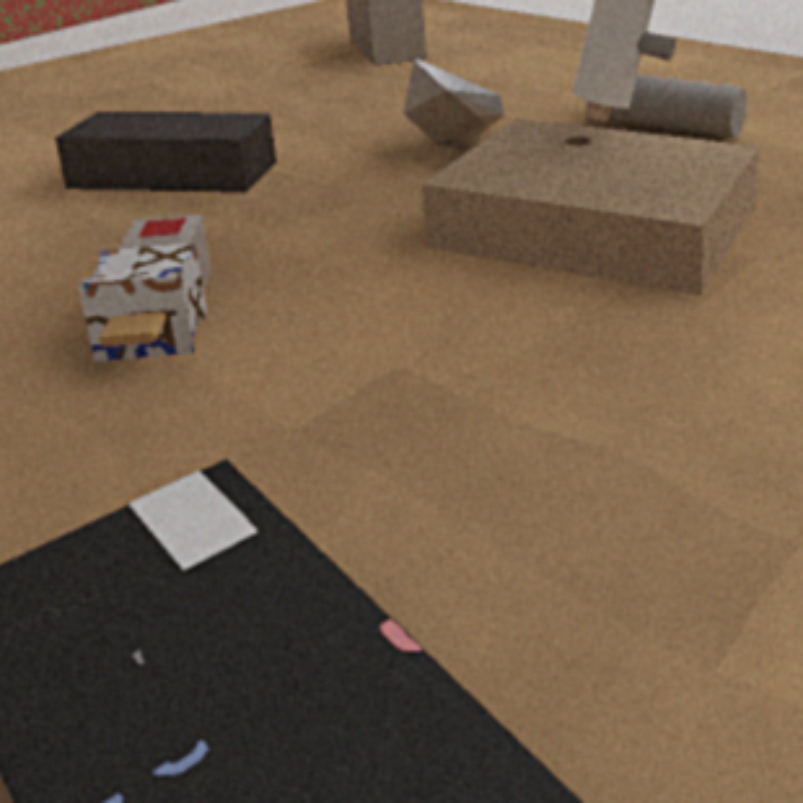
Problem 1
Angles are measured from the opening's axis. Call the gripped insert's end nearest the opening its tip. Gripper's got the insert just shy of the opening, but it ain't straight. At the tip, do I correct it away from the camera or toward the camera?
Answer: Away
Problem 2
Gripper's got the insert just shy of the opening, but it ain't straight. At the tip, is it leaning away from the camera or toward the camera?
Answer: Toward
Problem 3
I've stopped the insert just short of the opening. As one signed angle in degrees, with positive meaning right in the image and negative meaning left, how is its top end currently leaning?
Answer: 14°
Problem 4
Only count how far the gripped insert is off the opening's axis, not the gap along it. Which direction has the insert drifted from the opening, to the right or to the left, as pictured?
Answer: It has drifted to the right.
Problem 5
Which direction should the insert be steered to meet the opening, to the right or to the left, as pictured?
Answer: It should be steered to the left.
